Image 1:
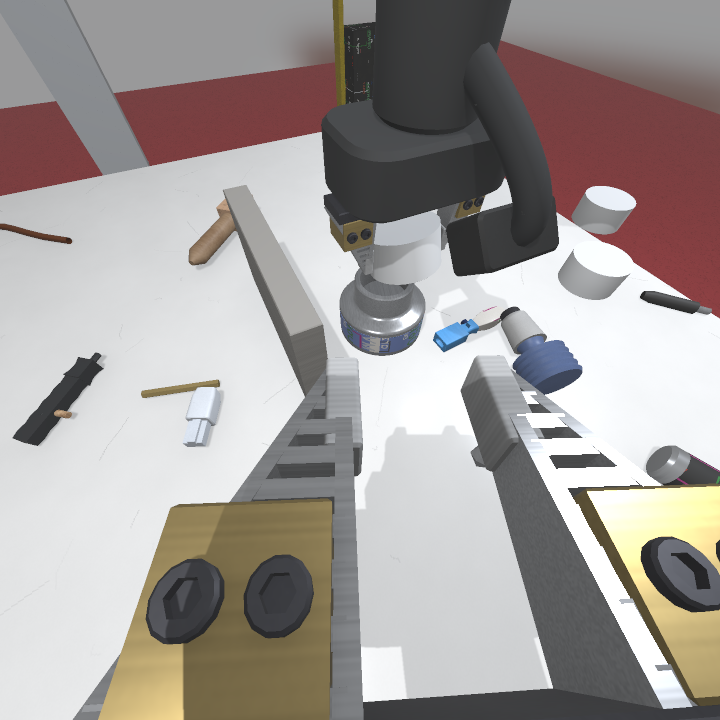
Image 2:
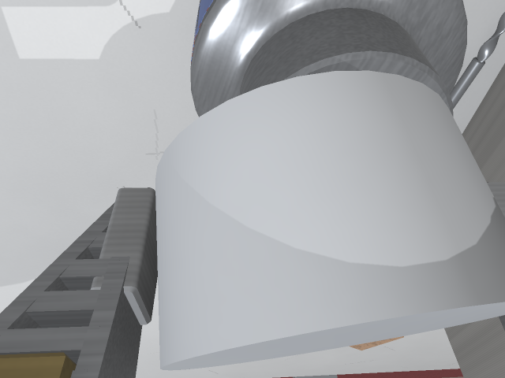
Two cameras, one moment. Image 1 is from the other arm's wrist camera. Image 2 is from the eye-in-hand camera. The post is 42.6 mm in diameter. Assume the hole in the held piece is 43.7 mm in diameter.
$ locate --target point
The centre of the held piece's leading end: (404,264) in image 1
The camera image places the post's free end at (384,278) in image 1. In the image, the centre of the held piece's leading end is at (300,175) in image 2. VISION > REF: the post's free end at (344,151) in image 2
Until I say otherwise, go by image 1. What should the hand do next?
Tilt the held piece's tail end 13 degrees to the right and 8 degrees toward the viewer, pivoting on its leading end. Shift the held piece 12.5 mm to the left and 2.0 mm toward the viewer. Then slide it straight on.
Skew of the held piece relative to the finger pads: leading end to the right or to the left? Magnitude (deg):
6 degrees right
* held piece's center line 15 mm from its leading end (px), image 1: (402,243)
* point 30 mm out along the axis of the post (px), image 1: (388,241)
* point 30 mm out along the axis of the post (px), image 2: (387,286)
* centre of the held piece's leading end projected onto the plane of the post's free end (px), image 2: (292,131)
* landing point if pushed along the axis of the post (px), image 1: (402,278)
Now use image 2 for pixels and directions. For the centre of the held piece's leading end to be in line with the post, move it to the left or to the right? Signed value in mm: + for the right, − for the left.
8.9
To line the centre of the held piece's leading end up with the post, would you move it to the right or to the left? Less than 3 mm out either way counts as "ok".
right
